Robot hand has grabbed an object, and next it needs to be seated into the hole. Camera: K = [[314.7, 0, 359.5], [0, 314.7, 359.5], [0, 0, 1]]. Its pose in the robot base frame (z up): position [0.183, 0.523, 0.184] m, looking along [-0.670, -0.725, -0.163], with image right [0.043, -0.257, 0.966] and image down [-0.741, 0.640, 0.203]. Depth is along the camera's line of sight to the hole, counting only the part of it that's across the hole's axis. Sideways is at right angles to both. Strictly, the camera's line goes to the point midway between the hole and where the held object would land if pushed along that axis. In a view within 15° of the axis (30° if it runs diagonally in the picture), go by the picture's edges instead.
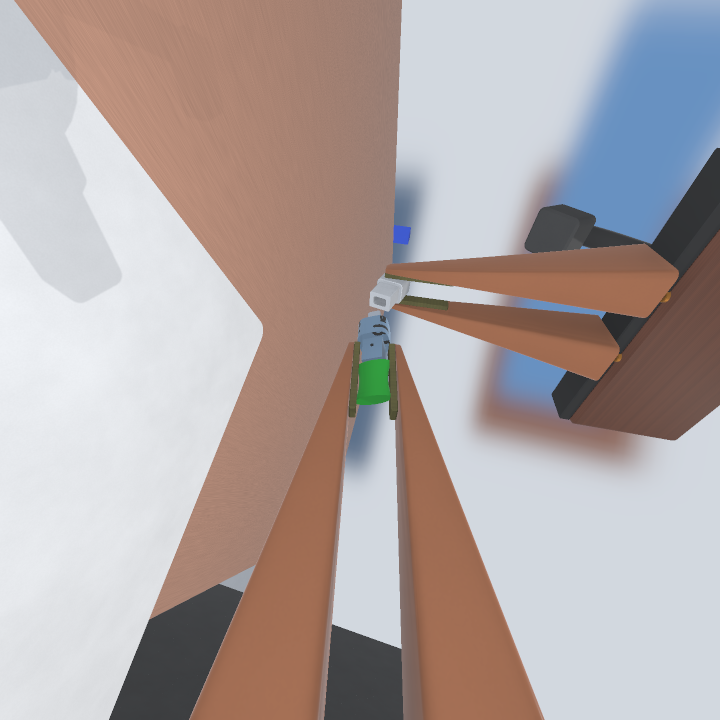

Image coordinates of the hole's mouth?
[379, 301]
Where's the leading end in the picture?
[374, 314]
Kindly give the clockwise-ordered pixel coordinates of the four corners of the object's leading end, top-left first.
[367, 312], [379, 309], [381, 315], [369, 318]
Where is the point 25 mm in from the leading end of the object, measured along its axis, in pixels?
[374, 349]
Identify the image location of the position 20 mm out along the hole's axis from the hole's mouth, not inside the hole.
[360, 322]
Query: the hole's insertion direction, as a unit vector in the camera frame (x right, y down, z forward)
[0.45, -0.58, 0.67]
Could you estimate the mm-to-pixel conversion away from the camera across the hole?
1.7
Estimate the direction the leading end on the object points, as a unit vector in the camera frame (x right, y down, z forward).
[0.05, -0.70, 0.72]
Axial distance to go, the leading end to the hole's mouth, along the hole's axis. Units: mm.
6 mm
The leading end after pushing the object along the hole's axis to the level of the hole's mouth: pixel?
[380, 308]
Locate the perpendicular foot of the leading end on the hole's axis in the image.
[374, 307]
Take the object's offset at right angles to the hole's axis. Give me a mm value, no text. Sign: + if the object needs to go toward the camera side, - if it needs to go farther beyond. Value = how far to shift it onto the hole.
3
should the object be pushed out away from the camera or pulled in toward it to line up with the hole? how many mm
pulled in toward the camera, 3 mm
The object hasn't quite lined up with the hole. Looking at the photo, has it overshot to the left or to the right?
It has overshot to the right.
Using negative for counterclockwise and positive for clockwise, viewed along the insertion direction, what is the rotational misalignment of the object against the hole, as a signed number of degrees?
-18°
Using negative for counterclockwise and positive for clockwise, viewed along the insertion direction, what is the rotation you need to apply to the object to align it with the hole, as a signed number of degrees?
+18°
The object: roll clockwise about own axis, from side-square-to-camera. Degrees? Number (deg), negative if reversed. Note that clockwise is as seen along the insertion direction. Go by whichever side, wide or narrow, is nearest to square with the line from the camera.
-15
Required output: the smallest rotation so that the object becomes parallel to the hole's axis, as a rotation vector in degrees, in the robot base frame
[-25, 0, -2]
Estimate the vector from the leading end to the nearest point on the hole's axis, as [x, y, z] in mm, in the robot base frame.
[3.6, -0.1, -0.5]
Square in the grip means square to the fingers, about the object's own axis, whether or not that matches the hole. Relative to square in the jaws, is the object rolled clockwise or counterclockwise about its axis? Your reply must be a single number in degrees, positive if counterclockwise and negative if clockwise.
18
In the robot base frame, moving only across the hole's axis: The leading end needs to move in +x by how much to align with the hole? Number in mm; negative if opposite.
4
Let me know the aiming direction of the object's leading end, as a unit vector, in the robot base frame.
[0.04, -0.98, -0.21]
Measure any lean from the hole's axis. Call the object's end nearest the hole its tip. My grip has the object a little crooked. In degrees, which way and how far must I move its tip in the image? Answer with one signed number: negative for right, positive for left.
-22°
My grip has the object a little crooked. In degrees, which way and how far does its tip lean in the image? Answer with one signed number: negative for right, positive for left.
22°
